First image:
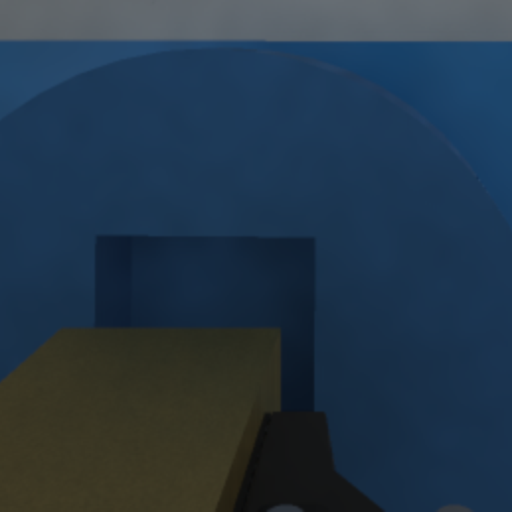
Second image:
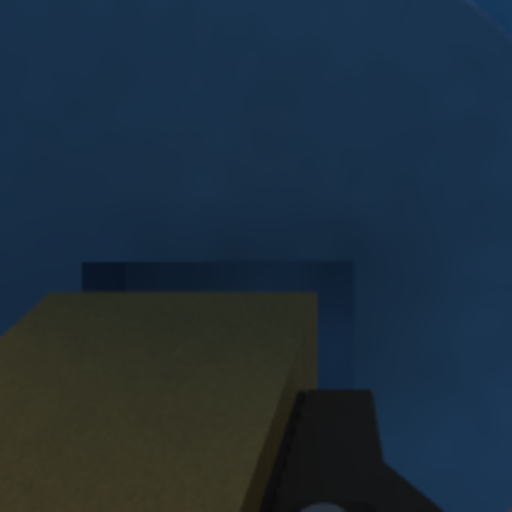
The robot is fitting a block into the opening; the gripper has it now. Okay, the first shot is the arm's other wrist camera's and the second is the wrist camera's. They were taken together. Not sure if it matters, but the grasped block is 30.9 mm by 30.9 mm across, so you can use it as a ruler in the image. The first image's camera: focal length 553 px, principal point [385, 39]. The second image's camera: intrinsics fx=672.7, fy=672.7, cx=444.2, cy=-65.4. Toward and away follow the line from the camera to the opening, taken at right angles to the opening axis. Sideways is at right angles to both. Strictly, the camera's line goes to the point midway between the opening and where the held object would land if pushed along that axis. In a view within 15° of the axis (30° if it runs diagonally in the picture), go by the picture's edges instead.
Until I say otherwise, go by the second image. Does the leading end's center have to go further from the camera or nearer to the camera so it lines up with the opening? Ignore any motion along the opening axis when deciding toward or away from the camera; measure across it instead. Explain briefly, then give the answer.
The second image: leading end at [187, 419], opening at [219, 394]
The first image: leading end at [173, 432], opening at [203, 347]
Let g be the gap along the axis, d the offset away from the second image's camera, and s the offset to the right in the second image
s ≈ -2.3 mm
In the second image it looks 3.3 mm out along the axis: 0.61 g + 0.79 d + 0.01 s = 3.3
In the first image it looks 10.5 mm out along the axis: 0.54 g - 0.83 d + 0.11 s = 10.5
Solving: g = 12.1 mm, d = -5.1 mm
Answer: further

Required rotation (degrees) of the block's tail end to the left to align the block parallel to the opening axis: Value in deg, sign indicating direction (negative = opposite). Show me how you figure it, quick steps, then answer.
Leading end at [187, 419]
10 mm back along its center line: [149, 490]
If it were straight, that would be at [151, 492]
The difference has a component of 2.6 px to the left
At about 9.8 px/mm, that's 2.6 / 9.8 = 0.3 mm
Its tail end leans asin(0.3 / 10) = 2° that way, so its leading end points to the right
Answer: -2
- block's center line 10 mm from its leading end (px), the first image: [142, 490]
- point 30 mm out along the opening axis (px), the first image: [109, 494]
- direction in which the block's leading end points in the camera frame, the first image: [0.00, 0.00, 1.00]
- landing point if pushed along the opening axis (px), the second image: [219, 353]
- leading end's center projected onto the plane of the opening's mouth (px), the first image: [203, 382]
